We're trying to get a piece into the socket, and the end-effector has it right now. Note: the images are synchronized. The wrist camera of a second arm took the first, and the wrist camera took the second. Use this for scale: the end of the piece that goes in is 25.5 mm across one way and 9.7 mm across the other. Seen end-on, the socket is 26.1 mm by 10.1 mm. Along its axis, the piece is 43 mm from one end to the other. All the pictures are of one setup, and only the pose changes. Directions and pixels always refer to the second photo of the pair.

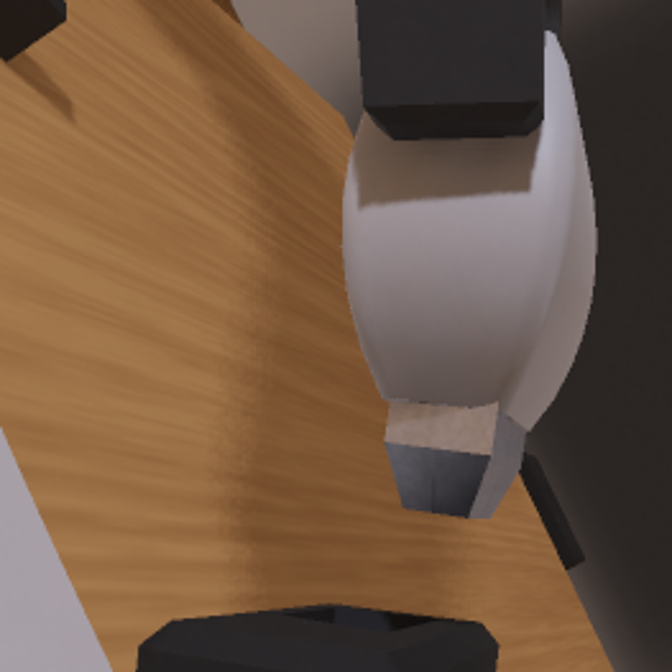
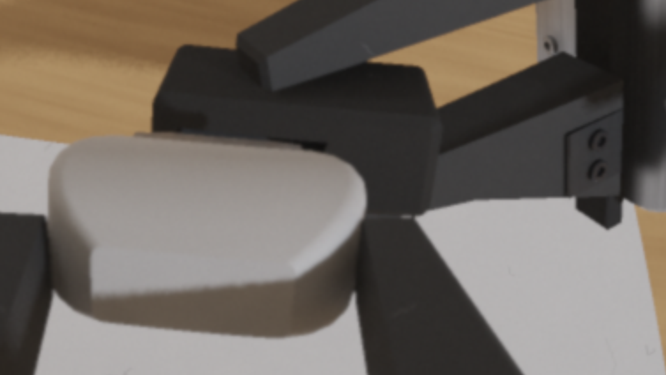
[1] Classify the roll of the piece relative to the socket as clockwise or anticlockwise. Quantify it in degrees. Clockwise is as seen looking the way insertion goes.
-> Anticlockwise, 1 degree
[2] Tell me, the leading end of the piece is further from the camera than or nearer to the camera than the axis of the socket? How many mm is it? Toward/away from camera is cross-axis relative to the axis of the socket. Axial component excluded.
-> Nearer, 5 mm
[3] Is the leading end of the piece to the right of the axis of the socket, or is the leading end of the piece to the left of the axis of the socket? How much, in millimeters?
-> Left, 5 mm
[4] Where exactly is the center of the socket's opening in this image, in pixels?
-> (249, 162)
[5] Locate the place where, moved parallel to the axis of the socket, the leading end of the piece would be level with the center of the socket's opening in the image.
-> (225, 129)

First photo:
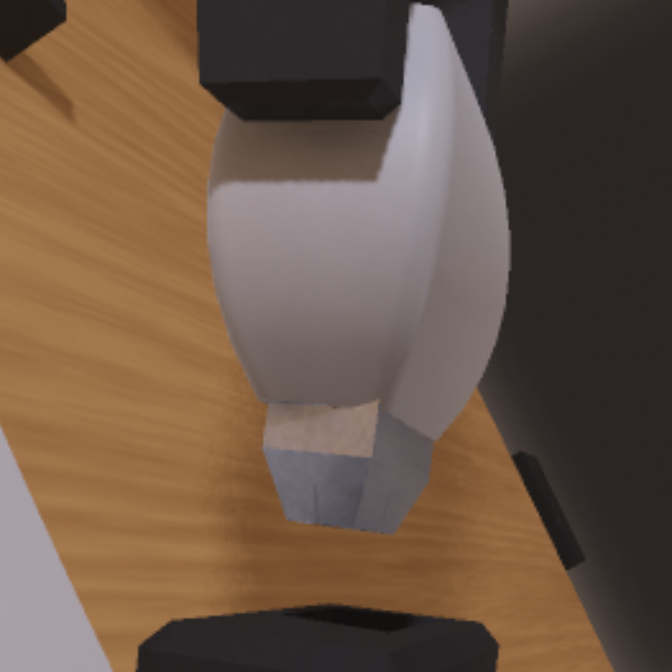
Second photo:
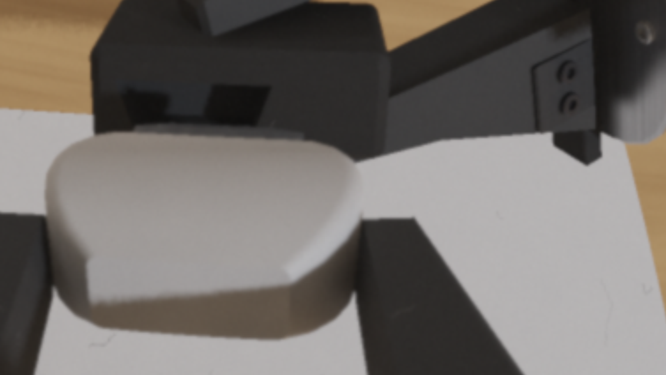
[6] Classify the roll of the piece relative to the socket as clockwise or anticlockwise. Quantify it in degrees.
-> 0 degrees
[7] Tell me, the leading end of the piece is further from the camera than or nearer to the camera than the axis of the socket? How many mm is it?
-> Further, 1 mm
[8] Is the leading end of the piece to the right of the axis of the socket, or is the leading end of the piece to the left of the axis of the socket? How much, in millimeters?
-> Right, 6 mm
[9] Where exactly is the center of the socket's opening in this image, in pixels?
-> (192, 111)
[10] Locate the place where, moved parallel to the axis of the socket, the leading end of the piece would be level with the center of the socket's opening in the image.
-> (226, 122)

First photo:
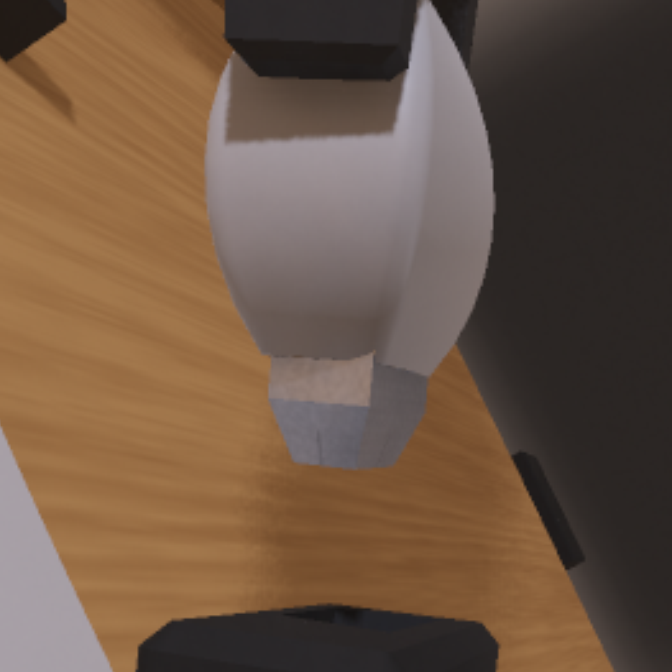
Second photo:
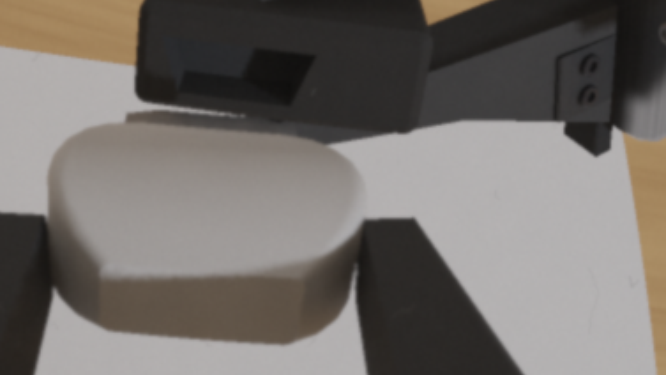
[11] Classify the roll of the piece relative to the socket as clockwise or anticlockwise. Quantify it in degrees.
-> 0 degrees
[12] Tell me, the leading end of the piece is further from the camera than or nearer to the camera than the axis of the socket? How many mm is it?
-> Further, 4 mm
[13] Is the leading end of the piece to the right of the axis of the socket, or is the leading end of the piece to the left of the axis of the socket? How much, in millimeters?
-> Left, 2 mm
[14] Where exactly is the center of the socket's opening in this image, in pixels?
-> (236, 73)
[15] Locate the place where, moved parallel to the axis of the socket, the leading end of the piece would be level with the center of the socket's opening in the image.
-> (218, 92)
